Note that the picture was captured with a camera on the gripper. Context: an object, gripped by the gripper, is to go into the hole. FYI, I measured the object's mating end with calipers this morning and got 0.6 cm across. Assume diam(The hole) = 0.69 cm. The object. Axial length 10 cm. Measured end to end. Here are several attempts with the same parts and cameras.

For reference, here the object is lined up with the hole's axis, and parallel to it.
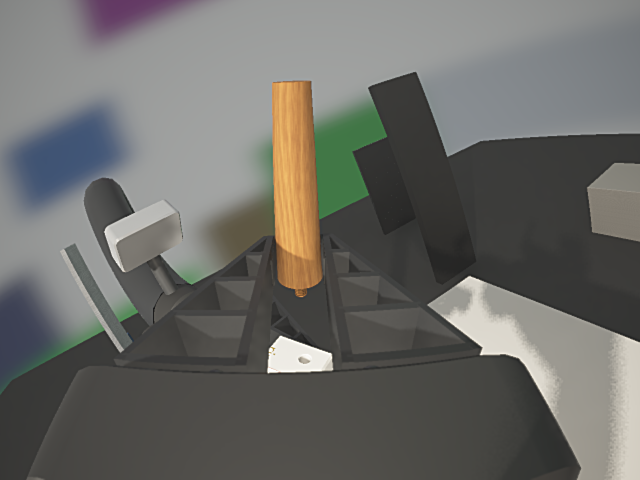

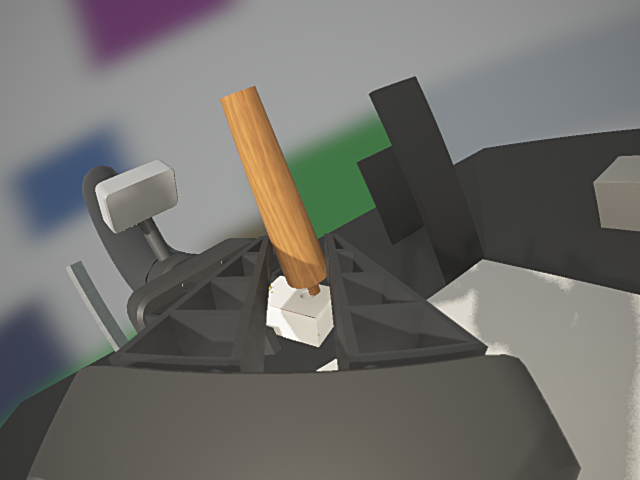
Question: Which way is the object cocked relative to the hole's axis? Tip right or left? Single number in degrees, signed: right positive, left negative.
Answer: 14
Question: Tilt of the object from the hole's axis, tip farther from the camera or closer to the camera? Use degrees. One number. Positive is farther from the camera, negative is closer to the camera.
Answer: 1
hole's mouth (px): [307, 294]
